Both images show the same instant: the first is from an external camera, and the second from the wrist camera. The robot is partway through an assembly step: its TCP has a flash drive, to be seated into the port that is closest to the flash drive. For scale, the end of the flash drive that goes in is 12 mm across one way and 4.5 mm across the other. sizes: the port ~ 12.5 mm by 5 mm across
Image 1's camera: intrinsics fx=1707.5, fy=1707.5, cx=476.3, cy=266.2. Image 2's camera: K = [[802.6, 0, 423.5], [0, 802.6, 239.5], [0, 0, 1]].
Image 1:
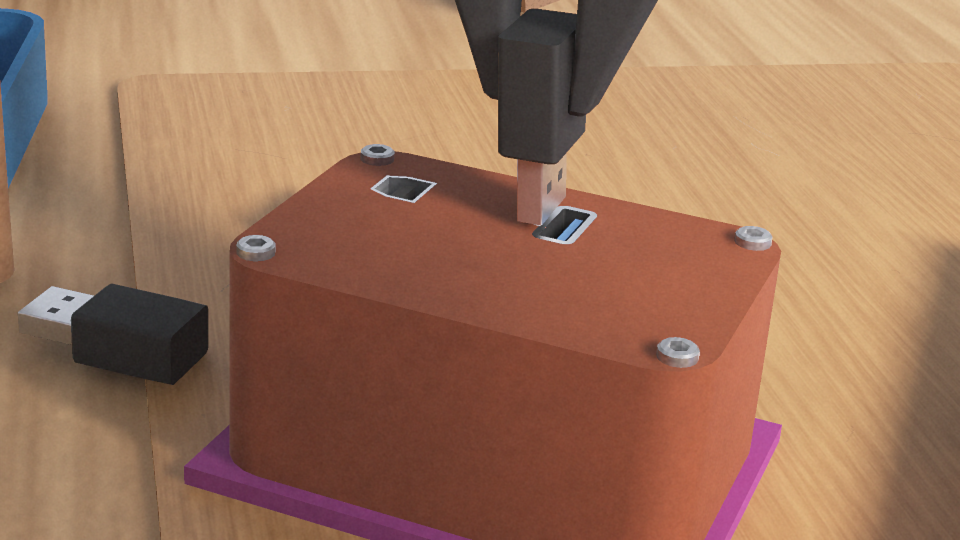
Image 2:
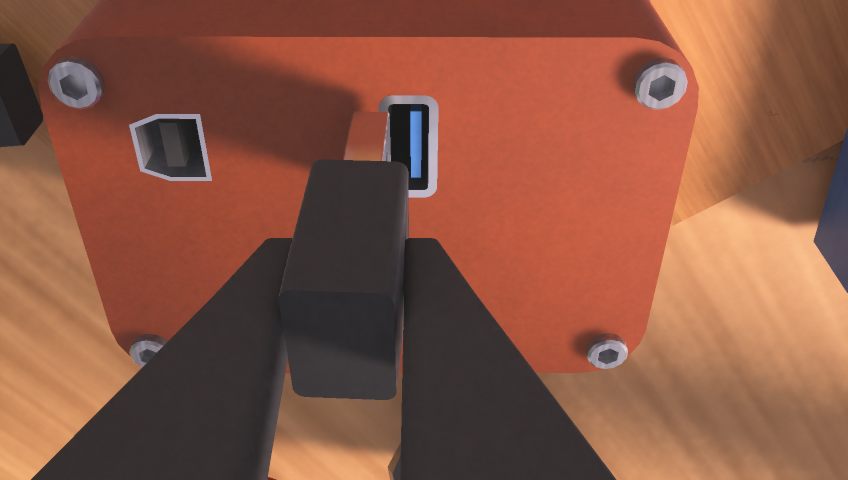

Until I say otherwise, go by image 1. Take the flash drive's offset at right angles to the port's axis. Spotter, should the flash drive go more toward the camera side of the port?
Yes
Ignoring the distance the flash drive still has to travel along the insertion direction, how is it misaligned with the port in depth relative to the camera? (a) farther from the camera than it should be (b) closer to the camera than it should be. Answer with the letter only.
a
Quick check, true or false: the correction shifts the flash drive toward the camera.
True
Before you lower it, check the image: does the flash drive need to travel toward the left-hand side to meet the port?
No
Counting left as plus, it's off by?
4 mm
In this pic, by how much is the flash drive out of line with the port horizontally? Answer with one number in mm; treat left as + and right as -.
+4 mm
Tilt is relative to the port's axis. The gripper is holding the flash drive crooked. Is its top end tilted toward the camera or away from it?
toward
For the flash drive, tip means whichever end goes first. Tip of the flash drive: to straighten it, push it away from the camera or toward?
Toward
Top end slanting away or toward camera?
toward
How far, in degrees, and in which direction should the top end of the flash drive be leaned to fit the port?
4° to the right
